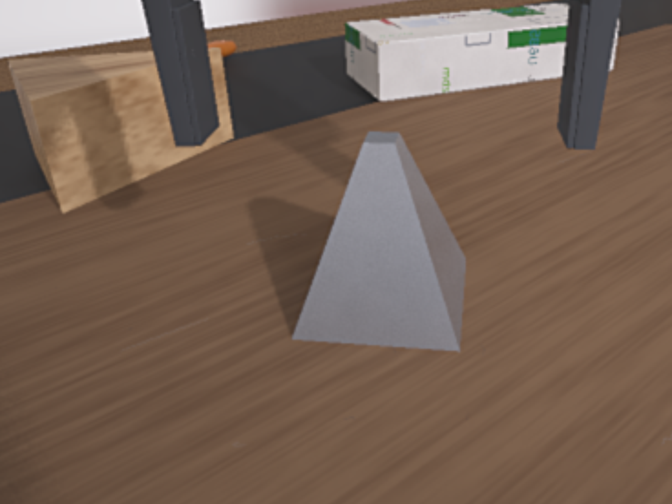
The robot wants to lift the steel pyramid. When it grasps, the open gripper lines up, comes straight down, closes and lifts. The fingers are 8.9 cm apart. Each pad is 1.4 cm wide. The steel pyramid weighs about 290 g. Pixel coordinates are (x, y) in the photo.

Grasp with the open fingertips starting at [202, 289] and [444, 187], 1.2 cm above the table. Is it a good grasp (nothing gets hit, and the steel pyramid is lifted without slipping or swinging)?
No
